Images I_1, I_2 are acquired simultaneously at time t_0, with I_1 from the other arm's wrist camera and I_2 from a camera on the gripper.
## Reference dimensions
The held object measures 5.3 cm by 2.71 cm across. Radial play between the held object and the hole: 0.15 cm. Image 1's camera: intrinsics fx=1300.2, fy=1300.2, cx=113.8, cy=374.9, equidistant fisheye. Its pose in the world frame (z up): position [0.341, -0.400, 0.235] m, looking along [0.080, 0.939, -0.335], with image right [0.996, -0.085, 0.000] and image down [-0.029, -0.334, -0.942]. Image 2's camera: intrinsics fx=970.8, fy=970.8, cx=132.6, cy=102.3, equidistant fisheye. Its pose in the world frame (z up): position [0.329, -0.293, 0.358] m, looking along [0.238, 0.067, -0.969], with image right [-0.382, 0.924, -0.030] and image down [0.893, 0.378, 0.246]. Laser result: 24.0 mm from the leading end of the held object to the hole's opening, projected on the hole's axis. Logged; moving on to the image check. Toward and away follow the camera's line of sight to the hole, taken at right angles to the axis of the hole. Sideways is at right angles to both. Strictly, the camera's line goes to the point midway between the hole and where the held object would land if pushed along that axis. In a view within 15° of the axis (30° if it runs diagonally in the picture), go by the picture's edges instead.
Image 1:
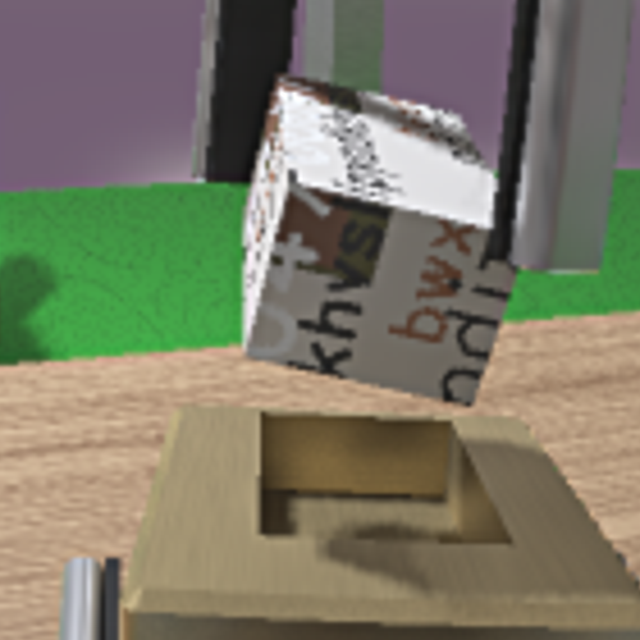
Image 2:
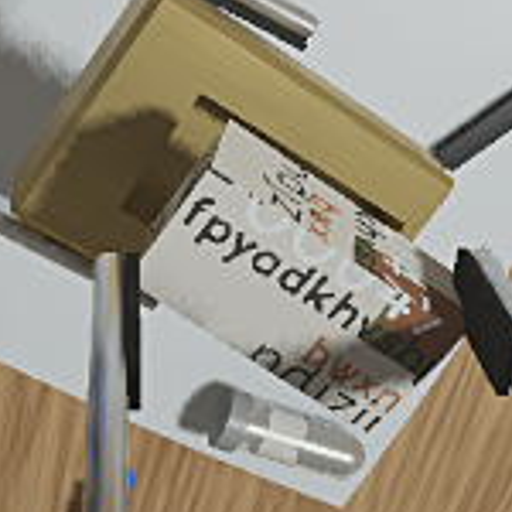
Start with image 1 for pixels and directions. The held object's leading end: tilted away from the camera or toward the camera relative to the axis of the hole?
Away
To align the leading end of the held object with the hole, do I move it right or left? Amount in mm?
Right, 4.7 mm
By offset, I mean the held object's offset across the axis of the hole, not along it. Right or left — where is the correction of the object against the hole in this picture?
Right
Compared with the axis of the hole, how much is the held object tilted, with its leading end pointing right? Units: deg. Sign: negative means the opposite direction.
-12
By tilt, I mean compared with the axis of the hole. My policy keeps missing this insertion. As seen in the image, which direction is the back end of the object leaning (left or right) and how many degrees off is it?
Right, 12 degrees
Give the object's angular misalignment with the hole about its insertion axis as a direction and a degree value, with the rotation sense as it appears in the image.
anticlockwise 2 deg
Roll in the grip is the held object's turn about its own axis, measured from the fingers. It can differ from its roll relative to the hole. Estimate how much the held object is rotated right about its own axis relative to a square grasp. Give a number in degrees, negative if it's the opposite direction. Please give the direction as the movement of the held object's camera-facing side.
-31
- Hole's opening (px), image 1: (369, 469)
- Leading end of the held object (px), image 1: (345, 293)
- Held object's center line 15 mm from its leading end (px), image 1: (374, 187)
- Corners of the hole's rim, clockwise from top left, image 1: (260, 412), (450, 420), (514, 545), (258, 535)
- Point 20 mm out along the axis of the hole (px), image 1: (379, 324)
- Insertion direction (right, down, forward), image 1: [-0.02, 0.97, 0.23]
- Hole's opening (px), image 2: (266, 217)
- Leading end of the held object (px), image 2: (305, 250)
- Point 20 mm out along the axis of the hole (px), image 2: (285, 260)
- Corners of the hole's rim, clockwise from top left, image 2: (201, 92), (405, 224), (323, 326), (118, 208)
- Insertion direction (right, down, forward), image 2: [-0.06, -0.31, 0.95]
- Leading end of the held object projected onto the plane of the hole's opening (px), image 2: (280, 200)
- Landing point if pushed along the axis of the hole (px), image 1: (335, 467)
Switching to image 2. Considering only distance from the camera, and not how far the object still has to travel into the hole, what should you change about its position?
Move it farther from the camera
